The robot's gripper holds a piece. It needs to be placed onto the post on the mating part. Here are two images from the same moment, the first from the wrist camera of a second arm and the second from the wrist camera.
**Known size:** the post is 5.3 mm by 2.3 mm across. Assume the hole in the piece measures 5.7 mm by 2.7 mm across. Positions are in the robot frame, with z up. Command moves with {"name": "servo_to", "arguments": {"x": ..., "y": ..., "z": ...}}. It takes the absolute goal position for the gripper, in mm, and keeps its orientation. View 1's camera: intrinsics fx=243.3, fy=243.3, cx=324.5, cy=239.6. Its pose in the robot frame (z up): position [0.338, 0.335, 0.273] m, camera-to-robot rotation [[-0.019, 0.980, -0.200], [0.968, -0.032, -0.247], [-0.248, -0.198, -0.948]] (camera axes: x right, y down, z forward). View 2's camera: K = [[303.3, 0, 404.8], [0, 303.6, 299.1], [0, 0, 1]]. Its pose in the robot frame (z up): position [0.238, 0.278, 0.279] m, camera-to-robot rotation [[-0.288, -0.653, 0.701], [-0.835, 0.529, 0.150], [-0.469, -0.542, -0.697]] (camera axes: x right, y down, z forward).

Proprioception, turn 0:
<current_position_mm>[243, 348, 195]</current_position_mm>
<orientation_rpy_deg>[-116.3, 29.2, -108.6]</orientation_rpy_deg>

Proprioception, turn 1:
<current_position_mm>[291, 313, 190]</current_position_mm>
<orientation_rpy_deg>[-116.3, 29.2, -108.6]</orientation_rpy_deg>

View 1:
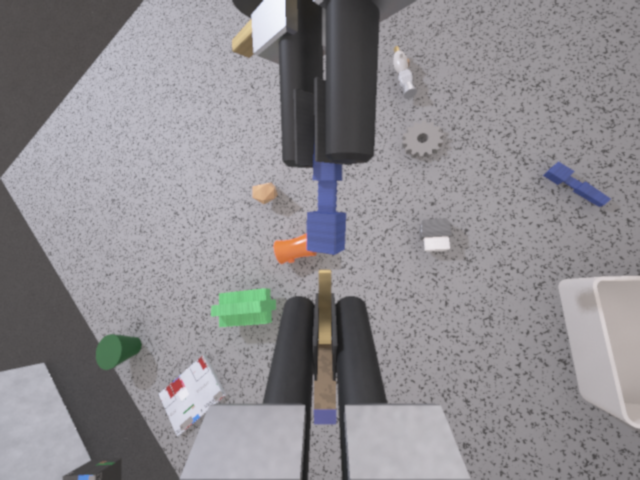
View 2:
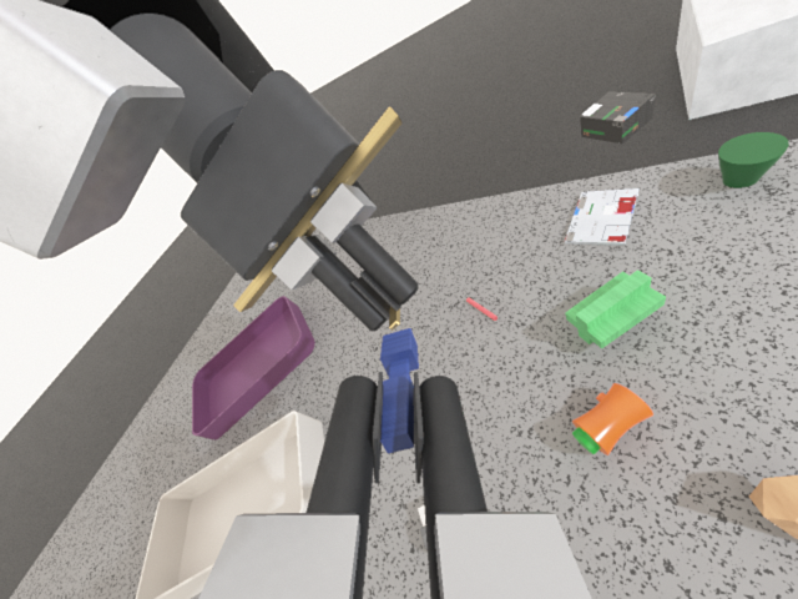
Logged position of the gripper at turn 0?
[243, 348, 195]
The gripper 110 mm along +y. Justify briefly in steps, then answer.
Now at [291, 313, 190]
Move by [0, 110, 0]
x: 291 + 0 = 291
y: 313 + 110 = 423
z: 190 + 0 = 190
Final answer: {"name": "servo_to", "arguments": {"x": 291, "y": 423, "z": 190}}
